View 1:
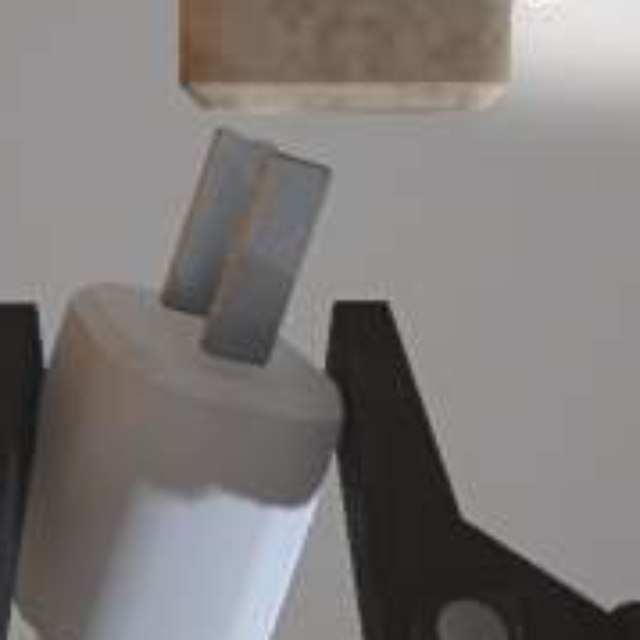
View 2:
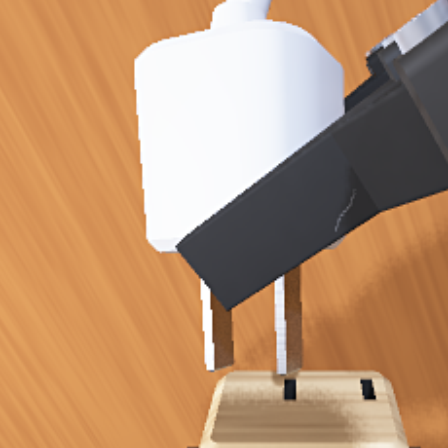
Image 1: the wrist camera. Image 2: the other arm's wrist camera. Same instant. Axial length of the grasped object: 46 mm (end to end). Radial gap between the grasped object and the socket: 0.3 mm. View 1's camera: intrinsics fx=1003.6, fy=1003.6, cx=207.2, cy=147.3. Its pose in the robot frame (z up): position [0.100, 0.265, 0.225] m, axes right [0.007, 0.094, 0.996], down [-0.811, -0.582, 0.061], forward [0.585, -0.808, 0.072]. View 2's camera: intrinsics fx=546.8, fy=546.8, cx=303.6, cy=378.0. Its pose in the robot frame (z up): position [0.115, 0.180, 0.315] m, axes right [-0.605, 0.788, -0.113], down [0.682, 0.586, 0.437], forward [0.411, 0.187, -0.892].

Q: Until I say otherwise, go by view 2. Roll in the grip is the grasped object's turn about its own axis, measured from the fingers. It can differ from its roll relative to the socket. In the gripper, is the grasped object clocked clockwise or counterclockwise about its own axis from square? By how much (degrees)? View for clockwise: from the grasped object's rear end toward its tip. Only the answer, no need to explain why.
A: clockwise, 19 deg

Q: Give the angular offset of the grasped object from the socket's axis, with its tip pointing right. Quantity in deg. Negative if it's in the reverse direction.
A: 1

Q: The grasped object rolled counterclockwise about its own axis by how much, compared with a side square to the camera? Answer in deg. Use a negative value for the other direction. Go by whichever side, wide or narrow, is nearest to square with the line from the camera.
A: -29

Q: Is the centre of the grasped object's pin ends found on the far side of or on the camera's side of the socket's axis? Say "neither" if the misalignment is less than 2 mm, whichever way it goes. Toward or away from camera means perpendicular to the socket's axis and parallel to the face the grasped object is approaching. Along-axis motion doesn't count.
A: neither

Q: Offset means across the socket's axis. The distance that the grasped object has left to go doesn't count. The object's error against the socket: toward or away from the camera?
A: Away

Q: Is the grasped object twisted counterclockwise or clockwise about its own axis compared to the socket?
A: clockwise

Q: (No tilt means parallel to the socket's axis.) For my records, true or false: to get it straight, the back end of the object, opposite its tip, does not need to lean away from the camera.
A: True

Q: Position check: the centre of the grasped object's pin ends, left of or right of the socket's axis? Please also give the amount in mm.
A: left, 12 mm

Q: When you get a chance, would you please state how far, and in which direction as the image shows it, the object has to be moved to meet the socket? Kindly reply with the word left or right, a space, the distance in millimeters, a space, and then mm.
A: right 12 mm
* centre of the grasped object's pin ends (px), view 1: [272, 146]
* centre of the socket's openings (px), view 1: [282, 109]
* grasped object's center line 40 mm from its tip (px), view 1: [139, 540]
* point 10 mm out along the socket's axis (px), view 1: [282, 232]
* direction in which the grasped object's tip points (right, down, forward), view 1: [0.32, -0.95, -0.06]
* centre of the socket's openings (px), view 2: [328, 389]
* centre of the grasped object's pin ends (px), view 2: [254, 370]
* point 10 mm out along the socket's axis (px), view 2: [330, 333]
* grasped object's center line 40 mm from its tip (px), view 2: [243, 102]
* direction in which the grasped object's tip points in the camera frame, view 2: [0.03, 0.98, 0.19]
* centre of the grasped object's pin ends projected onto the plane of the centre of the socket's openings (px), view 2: [255, 387]
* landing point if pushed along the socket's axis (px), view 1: [272, 111]
